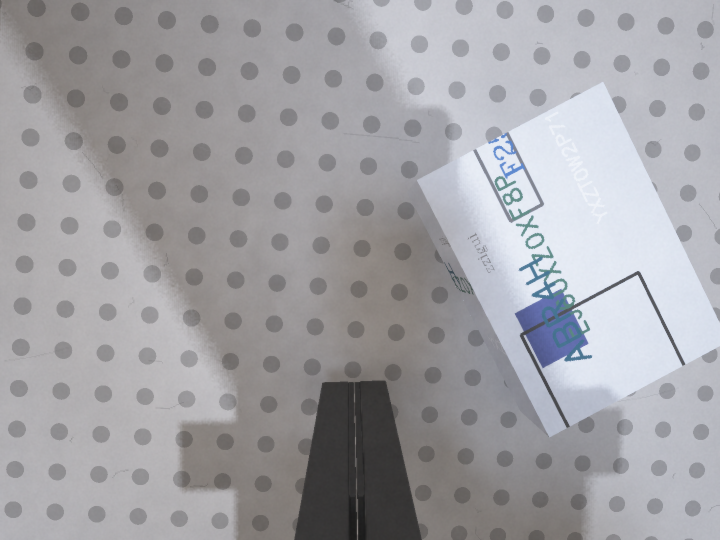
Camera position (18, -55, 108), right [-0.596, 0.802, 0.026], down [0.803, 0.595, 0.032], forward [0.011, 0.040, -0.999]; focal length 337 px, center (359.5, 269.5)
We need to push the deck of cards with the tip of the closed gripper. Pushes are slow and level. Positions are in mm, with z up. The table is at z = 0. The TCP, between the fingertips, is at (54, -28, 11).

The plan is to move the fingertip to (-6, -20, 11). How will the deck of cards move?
It slides, and turns clockwise by about 20° (seen from above).

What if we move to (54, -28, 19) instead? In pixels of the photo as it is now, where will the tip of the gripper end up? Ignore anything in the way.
(355, 426)

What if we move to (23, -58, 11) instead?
(333, 267)
